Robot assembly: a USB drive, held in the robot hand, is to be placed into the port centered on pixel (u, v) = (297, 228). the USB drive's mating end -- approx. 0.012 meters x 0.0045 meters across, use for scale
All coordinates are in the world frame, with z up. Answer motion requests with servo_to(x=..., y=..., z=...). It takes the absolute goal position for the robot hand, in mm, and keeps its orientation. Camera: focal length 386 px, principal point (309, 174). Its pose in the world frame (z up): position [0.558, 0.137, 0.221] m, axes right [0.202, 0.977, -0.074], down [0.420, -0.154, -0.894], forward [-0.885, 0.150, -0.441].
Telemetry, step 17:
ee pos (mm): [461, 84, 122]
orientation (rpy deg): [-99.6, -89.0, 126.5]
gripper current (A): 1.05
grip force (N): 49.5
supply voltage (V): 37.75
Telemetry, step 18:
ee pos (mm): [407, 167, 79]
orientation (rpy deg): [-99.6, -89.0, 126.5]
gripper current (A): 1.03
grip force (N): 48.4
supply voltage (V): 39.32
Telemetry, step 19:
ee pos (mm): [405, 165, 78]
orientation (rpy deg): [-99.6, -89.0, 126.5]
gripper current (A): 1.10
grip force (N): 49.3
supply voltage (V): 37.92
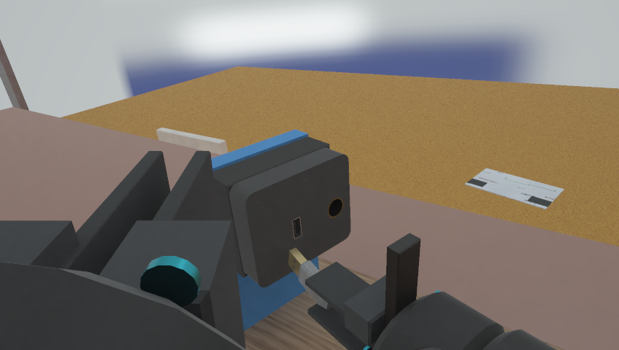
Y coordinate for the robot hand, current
165 mm
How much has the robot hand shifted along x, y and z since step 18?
[-2, -2, -1]
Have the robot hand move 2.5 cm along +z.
servo_to(x=405, y=165, z=103)
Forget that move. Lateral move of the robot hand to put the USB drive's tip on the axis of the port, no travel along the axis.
servo_to(x=400, y=175, z=88)
